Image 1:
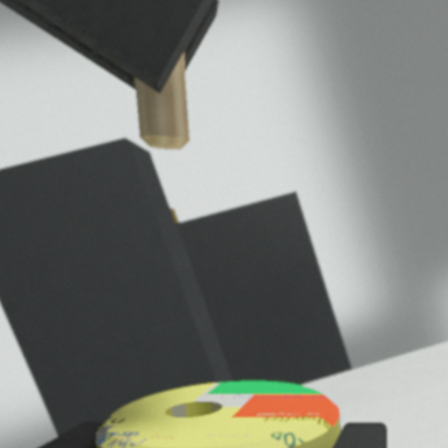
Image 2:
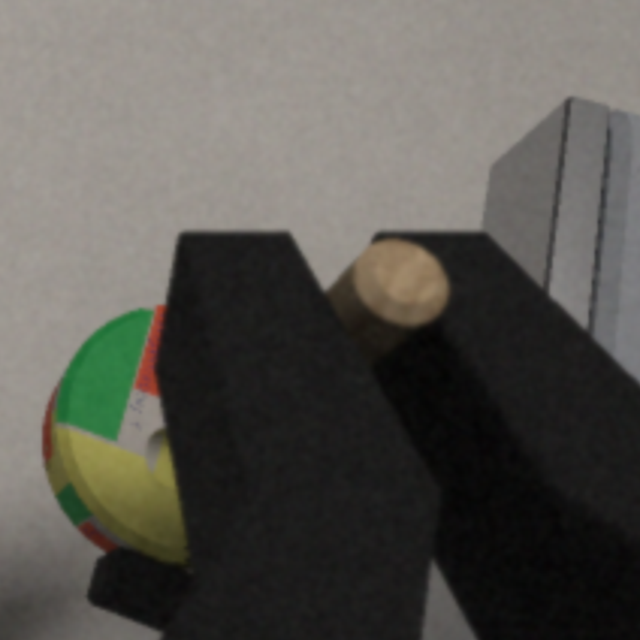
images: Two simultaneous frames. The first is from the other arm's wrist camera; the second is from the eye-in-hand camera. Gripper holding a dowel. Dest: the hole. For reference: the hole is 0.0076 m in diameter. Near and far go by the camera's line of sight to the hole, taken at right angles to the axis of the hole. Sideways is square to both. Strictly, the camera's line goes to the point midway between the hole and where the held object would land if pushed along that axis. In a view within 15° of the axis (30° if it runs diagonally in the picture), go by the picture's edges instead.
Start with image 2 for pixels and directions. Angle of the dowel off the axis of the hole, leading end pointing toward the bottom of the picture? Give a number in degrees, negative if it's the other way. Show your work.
Leading end at [278, 391]
20 mm back along its center line: [359, 317]
If it were straight, that would be at [375, 327]
The difference has a component of 9.6 px toward the top of the picture
At about 13.85 px/mm, that's 9.6 / 13.85 = 0.7 mm
Its back end leans asin(0.7 / 20) = 2° that way, so its leading end points toward the bottom of the picture
=> +2
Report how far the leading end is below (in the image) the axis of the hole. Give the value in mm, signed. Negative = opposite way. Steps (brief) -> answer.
Leading end at [278, 391], hole at [176, 456]
Gap along the axis ≈ 34.2 mm
Pushed straight in, it lands at [181, 454]
Its miss has a component of 1.7 px toward the top of the picture
Scale that way ≈ 8.41 px/mm
Offset = 1.7 / 8.41 = 0.2 mm
=> -0.2
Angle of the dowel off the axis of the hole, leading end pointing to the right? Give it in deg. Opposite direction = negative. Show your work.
Leading end at [278, 391]
20 mm back along its center line: [359, 317]
If it were straight, that would be at [375, 327]
The difference has a component of 13.5 px to the left
At about 14.08 px/mm, that's 13.5 / 14.08 = 1.0 mm
Its back end leans asin(1.0 / 20) = 3° that way, so its leading end points to the right
=> +3
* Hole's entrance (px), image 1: [194, 409]
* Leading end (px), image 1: [165, 147]
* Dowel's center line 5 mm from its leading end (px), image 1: [162, 104]
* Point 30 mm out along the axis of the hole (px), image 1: [168, 183]
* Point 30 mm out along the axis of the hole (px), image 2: [256, 403]
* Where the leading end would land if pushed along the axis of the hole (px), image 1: [196, 410]
